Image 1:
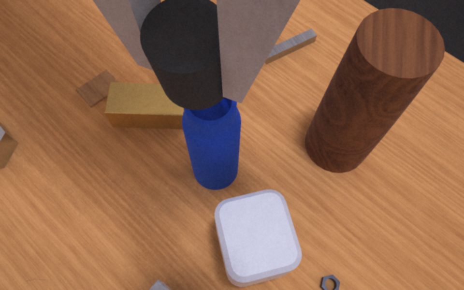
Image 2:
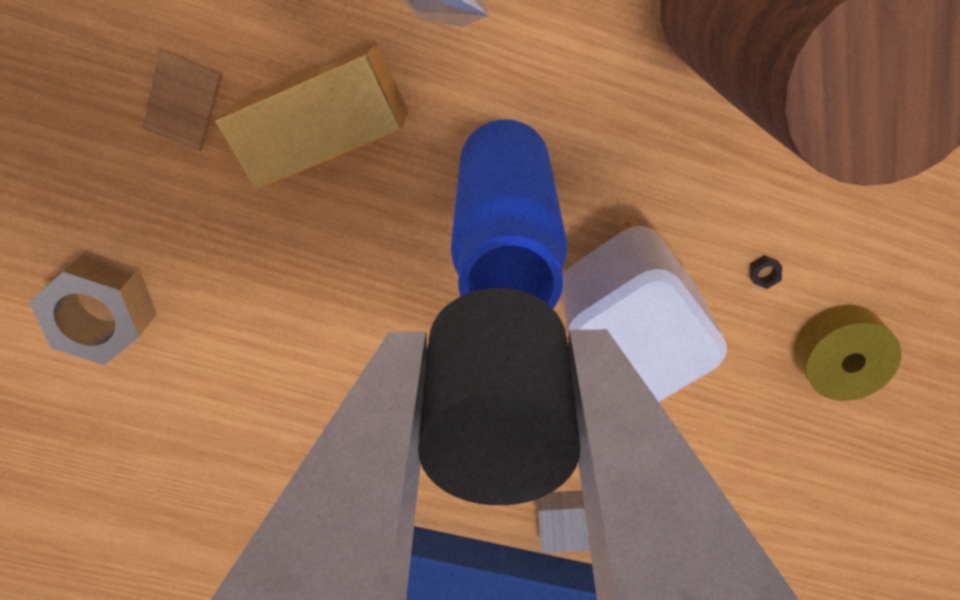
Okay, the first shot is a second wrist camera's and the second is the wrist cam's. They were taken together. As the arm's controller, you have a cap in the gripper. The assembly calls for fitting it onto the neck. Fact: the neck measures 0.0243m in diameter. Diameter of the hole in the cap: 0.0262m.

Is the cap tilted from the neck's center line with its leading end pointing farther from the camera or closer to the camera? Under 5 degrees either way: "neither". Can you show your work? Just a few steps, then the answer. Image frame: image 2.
If it were straight, the cap would be seen about 31° from end-on
It's seen about 40° from end-on
Its tail end leans 40 - 31 = 9° farther from the camera, so its leading end points closer to the camera
=> closer
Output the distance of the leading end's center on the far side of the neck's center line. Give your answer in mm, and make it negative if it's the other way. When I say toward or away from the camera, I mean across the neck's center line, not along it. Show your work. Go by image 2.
Image 2: leading end at [497, 342], neck at [510, 284]
Image 1: leading end at [197, 76], neck at [209, 100]
Let g be the gap along the axis, d the offset away from image 2's camera, and s the offset to the right in image 2
s ≈ -3.2 mm
In image 2 it looks 12.0 mm out along the axis: 0.46 g + 0.89 d + 0.02 s = 12.0
In image 1 it looks 10.0 mm out along the axis: 0.51 g - 0.76 d - 0.4 s = 10.0
Solving: g = 21.1 mm, d = 2.7 mm
=> 2.7
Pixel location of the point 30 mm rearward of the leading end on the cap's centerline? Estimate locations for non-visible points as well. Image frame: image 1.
[184, 33]
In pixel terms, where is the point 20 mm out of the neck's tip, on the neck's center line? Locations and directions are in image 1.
[207, 75]
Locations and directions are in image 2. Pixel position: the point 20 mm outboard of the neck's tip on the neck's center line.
[512, 328]
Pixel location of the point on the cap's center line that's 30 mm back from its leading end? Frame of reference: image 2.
[499, 450]
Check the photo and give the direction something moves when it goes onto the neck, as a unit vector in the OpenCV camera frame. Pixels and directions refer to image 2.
[0.01, -0.47, 0.88]
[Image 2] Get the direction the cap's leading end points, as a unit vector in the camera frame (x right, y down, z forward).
[0.01, -0.59, 0.80]
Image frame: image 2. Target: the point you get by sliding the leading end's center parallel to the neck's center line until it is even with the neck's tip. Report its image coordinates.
[496, 295]
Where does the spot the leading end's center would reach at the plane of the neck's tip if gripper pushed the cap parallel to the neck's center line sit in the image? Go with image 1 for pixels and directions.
[200, 103]
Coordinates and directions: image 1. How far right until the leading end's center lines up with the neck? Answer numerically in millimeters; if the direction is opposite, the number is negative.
4.1
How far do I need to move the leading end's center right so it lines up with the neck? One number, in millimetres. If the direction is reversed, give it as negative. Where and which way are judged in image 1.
4.1
